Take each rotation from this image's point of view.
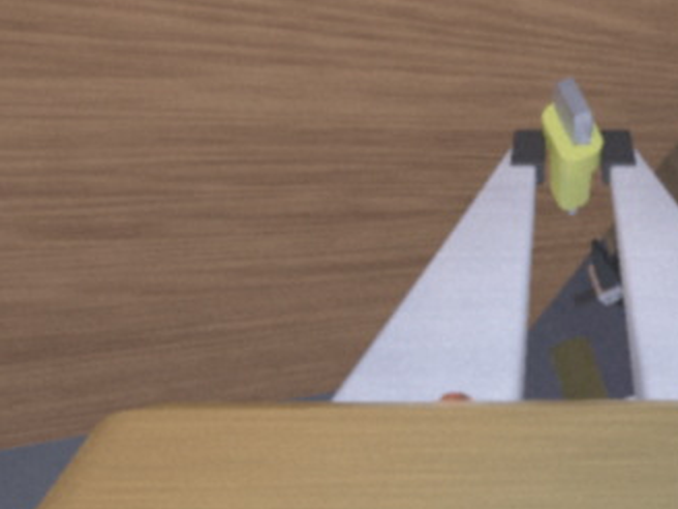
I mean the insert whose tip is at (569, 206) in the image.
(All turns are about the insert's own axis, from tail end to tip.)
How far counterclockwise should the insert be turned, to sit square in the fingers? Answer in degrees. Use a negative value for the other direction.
-24
